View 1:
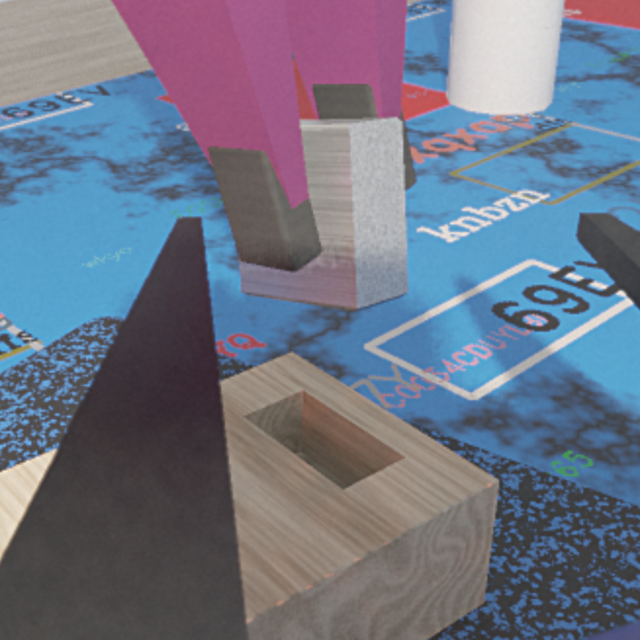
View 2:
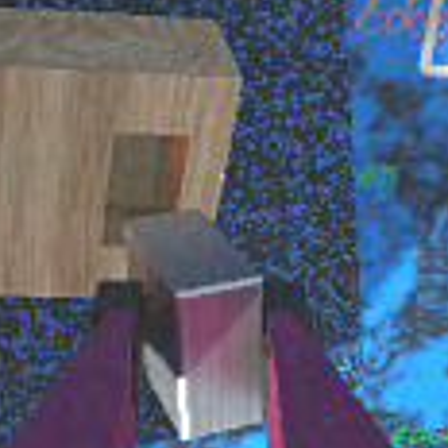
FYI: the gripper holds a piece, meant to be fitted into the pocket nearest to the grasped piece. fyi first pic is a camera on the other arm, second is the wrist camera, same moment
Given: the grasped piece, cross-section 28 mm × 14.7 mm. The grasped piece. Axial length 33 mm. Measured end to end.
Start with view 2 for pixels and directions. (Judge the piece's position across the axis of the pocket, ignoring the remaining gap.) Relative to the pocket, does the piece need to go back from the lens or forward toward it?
Back from the lens, 1 mm.
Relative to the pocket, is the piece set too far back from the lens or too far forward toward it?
Too far forward toward the lens, 1 mm.
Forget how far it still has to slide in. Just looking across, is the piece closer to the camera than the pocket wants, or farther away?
closer
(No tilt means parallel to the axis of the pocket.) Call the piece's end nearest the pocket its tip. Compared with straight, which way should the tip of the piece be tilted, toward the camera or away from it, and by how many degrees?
Toward the camera, 12°
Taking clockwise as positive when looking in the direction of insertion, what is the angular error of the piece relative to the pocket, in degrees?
-8°
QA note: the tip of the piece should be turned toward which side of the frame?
Right
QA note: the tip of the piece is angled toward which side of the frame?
Left
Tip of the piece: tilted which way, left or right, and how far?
11° to the left
